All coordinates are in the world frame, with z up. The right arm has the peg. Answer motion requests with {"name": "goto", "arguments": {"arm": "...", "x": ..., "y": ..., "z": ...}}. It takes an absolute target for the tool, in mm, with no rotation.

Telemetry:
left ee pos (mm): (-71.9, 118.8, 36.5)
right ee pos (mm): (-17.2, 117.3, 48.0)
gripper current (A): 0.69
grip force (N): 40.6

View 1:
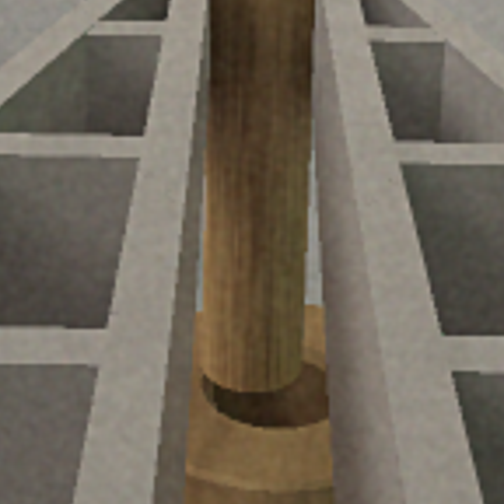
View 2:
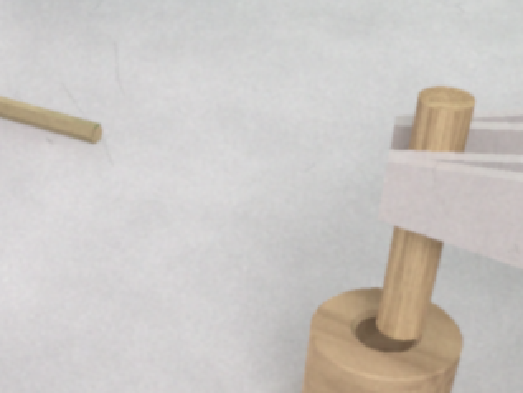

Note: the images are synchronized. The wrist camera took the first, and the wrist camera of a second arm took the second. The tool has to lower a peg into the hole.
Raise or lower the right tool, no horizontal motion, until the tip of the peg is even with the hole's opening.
{"name": "goto", "arguments": {"arm": "right", "x": -17.2, "y": 117.3, "z": 45.2}}
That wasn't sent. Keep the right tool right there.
{"name": "goto", "arguments": {"arm": "right", "x": -17.2, "y": 117.3, "z": 48.0}}
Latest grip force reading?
40.6 N
